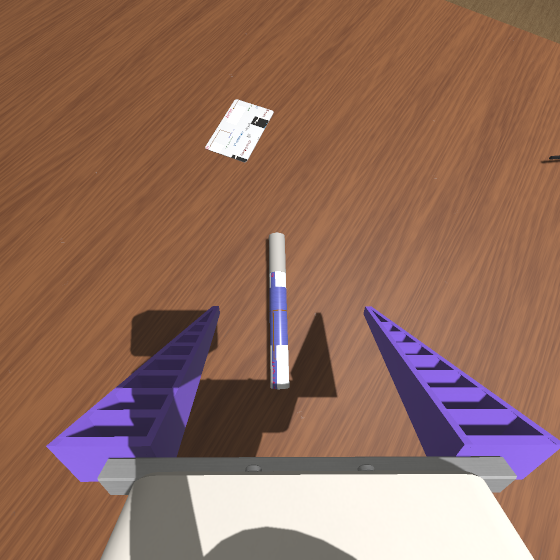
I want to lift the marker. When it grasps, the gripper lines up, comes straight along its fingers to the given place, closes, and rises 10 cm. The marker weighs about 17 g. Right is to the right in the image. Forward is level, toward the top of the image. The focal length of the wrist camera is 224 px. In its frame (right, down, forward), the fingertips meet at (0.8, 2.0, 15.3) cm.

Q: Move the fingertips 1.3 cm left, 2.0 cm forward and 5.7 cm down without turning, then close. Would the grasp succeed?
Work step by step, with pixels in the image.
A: Open fingertips: (222, 297) and (326, 297)
Their height above the table: 0.5 cm
Way in: clear.
The fingers overlap it by 1.8 cm from their tips.
Width at the pads: 1.5 cm
Once gripped, the pads press on it head-on.
Weight: about 17 g
Center of mass: (278, 304)
The pads can hold that.
Answer: Yes

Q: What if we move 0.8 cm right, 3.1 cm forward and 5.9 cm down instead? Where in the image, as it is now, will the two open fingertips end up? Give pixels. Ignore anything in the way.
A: (245, 286) and (346, 286)

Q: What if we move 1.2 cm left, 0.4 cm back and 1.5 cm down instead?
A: (208, 318) and (341, 318)
